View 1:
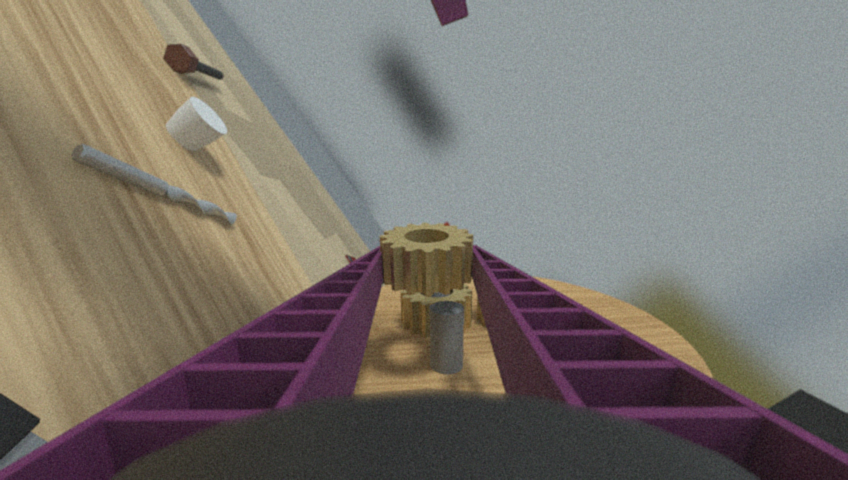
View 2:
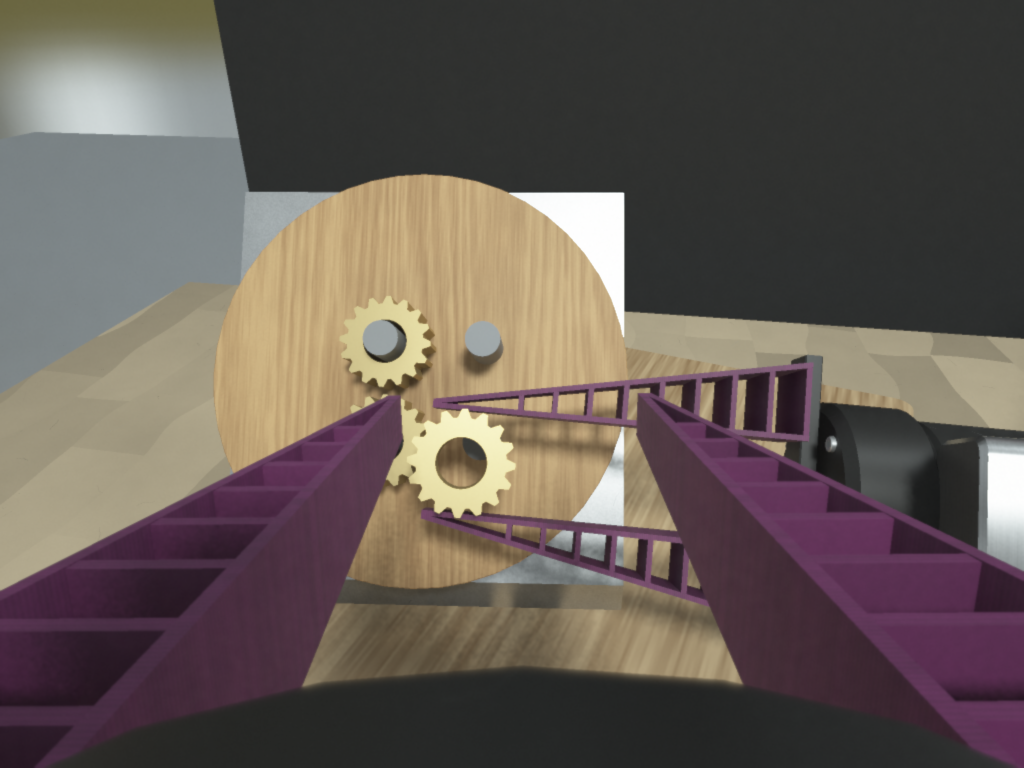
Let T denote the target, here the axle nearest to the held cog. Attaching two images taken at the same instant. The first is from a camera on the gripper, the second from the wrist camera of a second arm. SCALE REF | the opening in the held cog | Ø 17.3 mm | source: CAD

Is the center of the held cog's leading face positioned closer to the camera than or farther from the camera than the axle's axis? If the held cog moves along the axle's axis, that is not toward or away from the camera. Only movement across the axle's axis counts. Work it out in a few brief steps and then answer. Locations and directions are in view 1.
Leading end at (426, 275), axle at (446, 307)
Gap along the axis ≈ 11.5 mm
Pushed straight on, it lands at (427, 302)
Its miss has a component of 4.7 px farther from the camera
Scale that way ≈ 1.03 px/mm
Offset = 4.7 / 1.03 = 4.6 mm
Answer: farther
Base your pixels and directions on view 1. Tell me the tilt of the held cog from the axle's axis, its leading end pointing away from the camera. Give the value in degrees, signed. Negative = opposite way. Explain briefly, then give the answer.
If it were straight, the held cog would be seen about 71° from end-on
It's seen about 66° from end-on
Its back end leans 71 - 66 = 5° closer to the camera, so its leading end points farther from the camera
Answer: +5
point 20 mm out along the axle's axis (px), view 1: (446, 258)
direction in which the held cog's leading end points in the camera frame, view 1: [0.01, 0.95, 0.32]
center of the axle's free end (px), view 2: (480, 442)
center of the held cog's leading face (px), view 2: (462, 462)
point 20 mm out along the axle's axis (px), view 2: (475, 441)
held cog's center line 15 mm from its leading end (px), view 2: (461, 462)
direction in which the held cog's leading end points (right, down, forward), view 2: [-0.05, 0.09, 0.99]
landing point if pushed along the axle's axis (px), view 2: (465, 461)
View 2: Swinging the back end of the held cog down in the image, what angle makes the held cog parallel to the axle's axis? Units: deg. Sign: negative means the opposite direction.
0
